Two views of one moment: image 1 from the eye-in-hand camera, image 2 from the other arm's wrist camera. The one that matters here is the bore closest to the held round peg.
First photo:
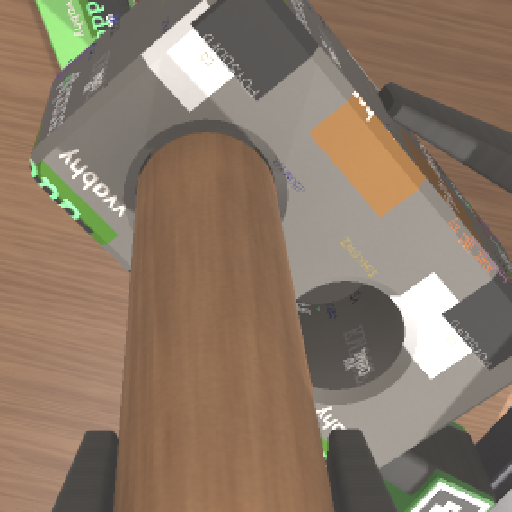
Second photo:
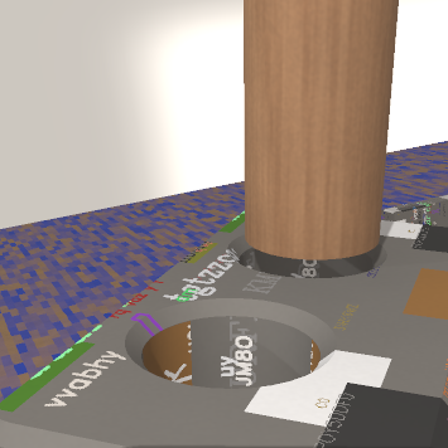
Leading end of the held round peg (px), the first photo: (206, 198)
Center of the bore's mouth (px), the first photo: (205, 198)
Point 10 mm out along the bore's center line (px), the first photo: (207, 224)
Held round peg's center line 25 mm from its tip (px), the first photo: (209, 272)
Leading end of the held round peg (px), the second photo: (311, 237)
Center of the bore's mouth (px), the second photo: (306, 250)
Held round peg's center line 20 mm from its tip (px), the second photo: (316, 116)
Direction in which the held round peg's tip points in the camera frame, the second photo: [0.00, 0.88, 0.48]
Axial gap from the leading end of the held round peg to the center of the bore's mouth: 0.22 cm
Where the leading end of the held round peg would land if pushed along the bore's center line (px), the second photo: (311, 249)
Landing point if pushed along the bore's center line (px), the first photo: (205, 193)
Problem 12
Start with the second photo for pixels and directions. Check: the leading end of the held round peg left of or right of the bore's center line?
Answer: Right
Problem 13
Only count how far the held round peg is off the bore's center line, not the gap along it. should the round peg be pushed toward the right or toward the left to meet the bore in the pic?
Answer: toward the left
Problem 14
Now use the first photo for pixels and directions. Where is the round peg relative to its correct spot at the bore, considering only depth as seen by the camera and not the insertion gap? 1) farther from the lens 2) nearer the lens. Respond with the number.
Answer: 2
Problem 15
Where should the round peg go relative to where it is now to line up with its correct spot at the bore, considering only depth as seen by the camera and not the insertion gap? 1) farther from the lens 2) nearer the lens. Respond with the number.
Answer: 1
